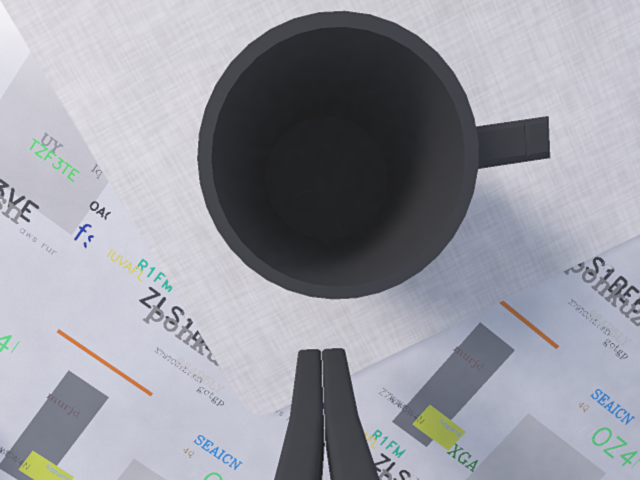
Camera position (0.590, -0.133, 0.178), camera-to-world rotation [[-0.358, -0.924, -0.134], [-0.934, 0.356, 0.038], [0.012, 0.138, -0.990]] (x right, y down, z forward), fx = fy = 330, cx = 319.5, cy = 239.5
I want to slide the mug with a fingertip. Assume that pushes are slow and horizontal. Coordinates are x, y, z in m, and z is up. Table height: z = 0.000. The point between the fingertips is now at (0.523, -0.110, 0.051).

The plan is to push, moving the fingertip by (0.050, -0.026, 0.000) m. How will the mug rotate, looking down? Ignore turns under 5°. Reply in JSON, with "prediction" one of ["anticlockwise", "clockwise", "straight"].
{"prediction": "straight"}

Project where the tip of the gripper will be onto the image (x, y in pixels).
(339, 231)
